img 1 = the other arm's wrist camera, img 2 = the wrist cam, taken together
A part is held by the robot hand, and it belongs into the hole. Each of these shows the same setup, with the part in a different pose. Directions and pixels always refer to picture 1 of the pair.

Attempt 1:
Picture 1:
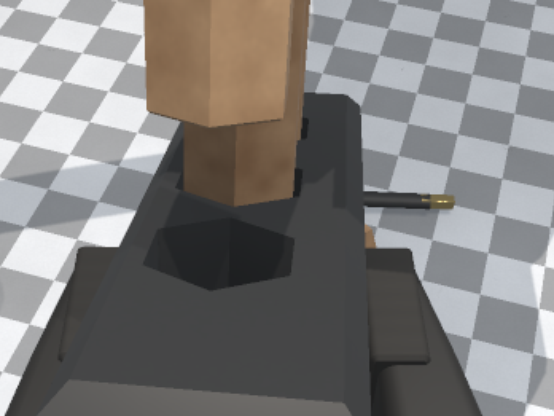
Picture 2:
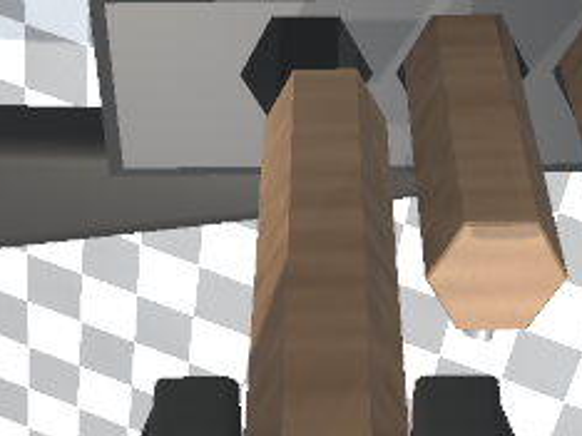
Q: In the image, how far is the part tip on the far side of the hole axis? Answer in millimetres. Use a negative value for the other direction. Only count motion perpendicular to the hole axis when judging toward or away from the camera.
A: 2
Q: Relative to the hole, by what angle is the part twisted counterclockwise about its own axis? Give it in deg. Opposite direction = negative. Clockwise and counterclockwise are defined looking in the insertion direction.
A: 0
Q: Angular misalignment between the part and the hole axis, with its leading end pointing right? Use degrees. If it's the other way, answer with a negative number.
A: 0
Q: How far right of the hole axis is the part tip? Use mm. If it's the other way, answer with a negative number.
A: 0
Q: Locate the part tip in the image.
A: (219, 105)
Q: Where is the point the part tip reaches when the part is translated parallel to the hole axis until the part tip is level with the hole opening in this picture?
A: (217, 240)

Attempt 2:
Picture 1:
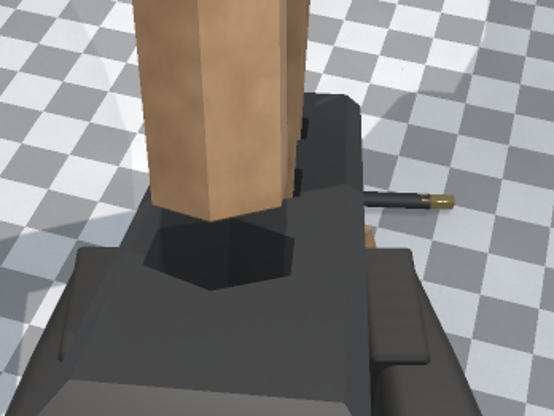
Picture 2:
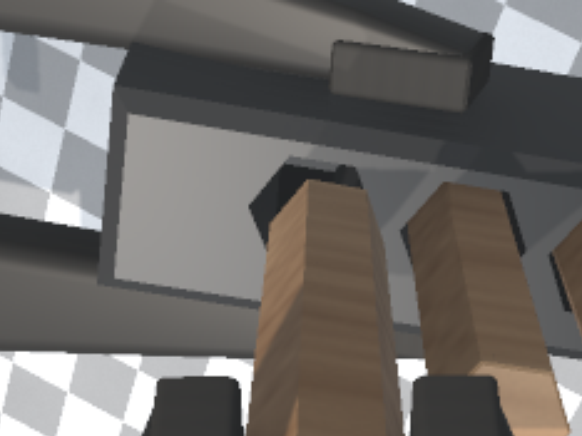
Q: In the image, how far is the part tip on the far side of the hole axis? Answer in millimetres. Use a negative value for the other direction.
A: 2
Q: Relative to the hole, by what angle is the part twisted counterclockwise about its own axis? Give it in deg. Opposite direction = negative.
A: -1
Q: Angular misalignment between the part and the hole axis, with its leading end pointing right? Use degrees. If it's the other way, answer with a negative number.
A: 4
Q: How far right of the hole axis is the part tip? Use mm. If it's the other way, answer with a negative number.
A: 0
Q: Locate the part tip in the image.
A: (221, 193)
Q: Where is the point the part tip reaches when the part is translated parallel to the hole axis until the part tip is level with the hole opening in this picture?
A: (220, 243)

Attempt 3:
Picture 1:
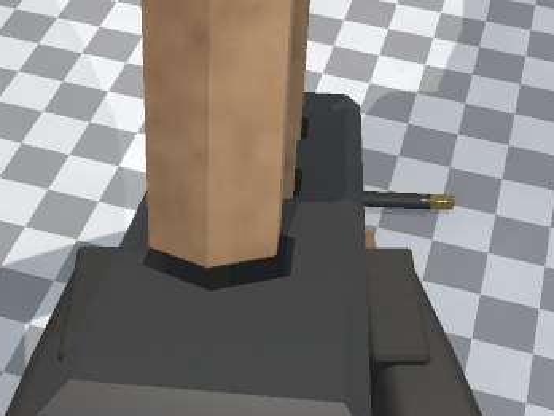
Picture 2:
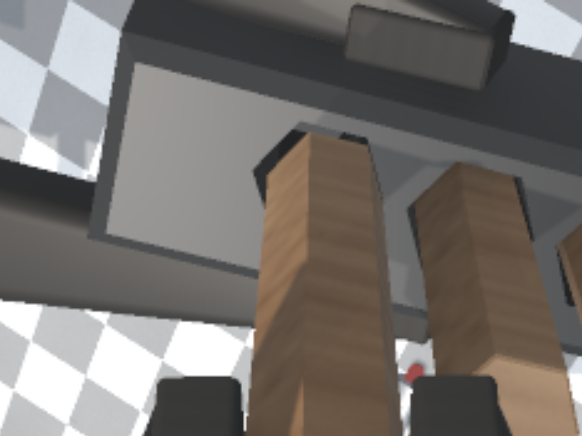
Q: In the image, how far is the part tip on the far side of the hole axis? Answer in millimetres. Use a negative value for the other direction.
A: 1
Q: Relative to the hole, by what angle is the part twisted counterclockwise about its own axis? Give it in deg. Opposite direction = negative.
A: 0
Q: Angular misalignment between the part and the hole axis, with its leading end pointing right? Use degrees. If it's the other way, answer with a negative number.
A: 0
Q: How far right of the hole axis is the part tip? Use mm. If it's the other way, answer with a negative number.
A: 0
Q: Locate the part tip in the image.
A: (216, 237)
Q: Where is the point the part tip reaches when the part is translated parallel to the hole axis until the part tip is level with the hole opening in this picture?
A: (216, 247)

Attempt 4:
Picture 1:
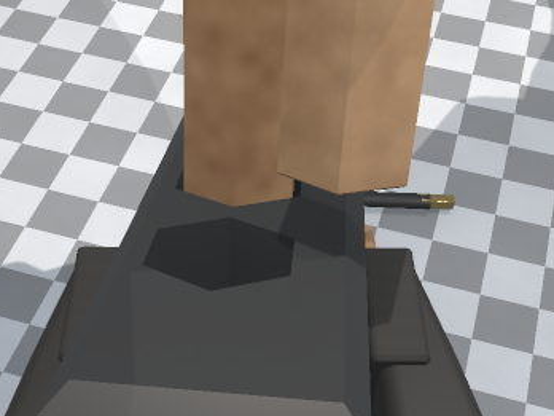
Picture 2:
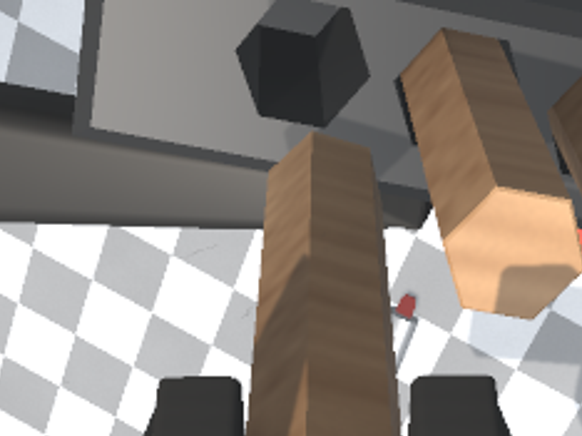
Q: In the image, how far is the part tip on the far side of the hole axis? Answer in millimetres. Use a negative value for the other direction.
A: 4
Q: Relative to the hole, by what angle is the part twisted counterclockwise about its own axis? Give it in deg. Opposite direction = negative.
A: -5
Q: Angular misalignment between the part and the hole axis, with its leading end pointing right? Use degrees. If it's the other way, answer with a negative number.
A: 0
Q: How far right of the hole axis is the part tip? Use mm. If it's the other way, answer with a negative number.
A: 12
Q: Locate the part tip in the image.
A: (344, 166)
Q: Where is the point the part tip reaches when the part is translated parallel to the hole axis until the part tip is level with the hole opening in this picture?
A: (337, 238)

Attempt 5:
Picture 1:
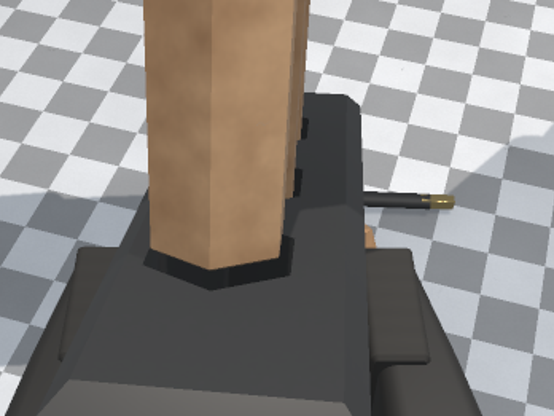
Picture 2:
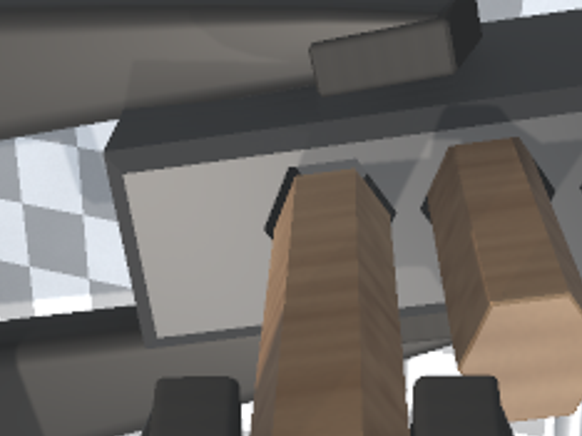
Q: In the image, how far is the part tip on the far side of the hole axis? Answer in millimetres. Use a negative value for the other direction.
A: 0
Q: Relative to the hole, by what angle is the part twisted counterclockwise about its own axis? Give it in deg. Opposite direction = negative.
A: 0
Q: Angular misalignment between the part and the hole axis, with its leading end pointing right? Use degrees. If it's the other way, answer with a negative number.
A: 0
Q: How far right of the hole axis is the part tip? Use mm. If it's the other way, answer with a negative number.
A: 0
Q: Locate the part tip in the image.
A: (218, 239)
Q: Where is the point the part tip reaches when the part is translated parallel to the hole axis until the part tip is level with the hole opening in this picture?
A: (218, 249)
